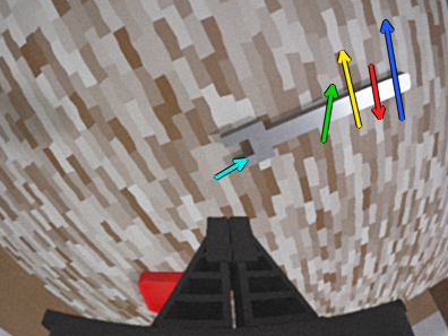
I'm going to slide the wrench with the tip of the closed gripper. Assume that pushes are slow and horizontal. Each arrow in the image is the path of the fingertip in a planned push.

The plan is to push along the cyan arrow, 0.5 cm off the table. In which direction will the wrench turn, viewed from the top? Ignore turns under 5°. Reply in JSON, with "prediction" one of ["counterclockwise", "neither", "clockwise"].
{"prediction": "neither"}
